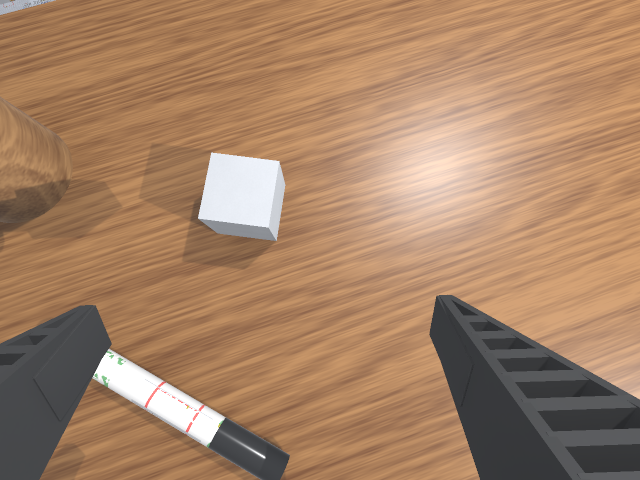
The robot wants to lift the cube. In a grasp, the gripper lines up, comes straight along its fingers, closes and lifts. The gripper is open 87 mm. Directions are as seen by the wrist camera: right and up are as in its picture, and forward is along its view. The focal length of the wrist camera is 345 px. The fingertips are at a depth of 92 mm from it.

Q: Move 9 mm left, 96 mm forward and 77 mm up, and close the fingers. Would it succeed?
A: No.

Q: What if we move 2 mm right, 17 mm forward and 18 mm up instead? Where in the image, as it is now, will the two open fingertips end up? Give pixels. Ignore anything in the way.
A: [143, 252] and [421, 245]

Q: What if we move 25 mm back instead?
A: [22, 357] and [474, 343]
